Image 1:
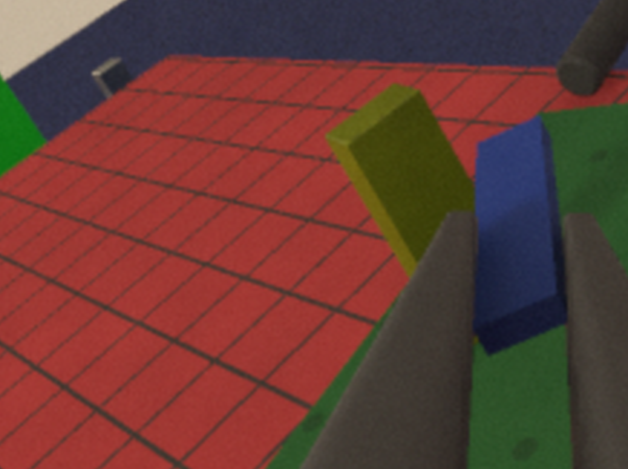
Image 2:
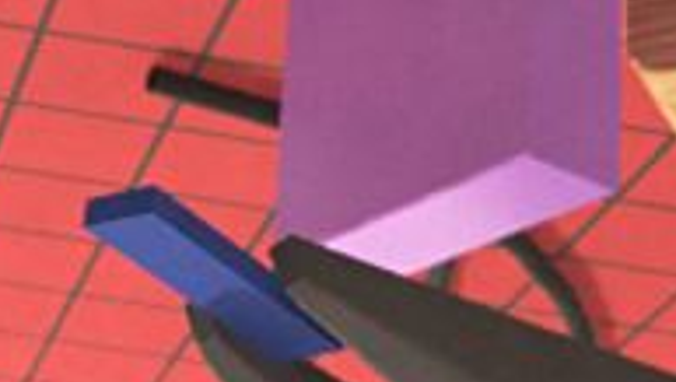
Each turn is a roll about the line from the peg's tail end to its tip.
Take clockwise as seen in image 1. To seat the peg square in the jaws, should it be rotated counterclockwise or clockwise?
clockwise

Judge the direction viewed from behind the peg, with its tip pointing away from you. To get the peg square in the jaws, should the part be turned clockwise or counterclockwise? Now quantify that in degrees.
26° clockwise

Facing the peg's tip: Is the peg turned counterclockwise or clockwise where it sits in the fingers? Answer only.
clockwise

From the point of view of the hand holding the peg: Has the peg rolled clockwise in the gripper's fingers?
no
